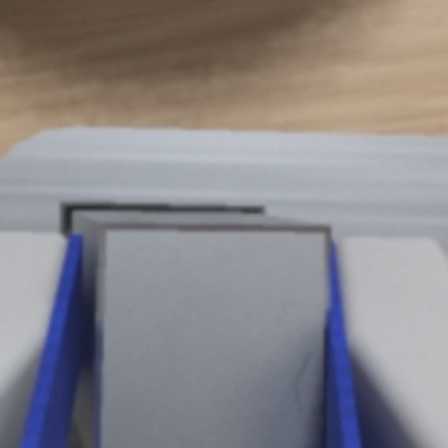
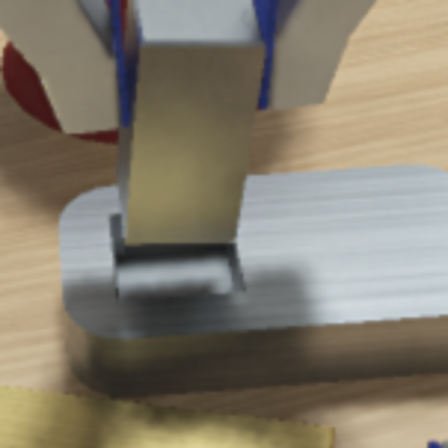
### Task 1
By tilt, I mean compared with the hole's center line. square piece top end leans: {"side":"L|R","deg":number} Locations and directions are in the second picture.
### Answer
{"side":"R","deg":5}
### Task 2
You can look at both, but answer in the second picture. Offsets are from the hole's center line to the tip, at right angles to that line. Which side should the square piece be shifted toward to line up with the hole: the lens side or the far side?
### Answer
the lens side
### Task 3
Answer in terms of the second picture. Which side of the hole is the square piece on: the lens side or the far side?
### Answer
the far side
